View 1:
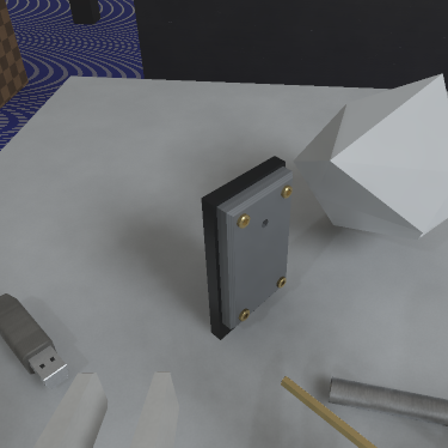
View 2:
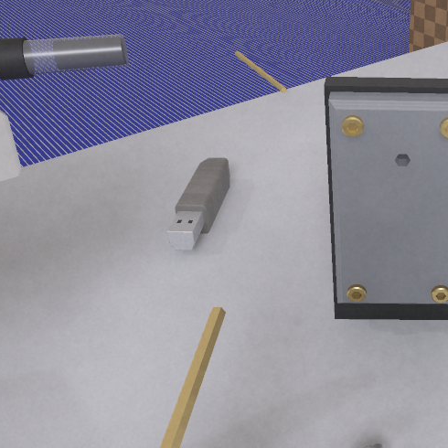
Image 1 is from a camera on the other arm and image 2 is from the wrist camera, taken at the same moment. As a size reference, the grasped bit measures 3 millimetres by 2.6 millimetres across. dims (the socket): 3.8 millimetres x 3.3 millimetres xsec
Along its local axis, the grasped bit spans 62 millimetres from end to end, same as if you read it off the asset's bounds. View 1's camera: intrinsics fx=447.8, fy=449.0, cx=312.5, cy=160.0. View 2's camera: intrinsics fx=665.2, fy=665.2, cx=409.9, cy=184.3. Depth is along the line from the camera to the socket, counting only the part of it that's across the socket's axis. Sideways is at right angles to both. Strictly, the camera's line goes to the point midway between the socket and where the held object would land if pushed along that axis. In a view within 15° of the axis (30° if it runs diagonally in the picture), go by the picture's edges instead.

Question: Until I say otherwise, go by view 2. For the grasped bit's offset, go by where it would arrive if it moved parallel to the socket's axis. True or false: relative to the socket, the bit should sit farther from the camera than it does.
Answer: False
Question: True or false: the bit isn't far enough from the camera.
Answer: False
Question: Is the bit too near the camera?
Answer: No
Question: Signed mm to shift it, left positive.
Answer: -32.3 mm
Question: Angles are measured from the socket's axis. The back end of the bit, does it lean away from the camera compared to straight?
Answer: No
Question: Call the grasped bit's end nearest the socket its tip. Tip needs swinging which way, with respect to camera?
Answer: Toward the camera.
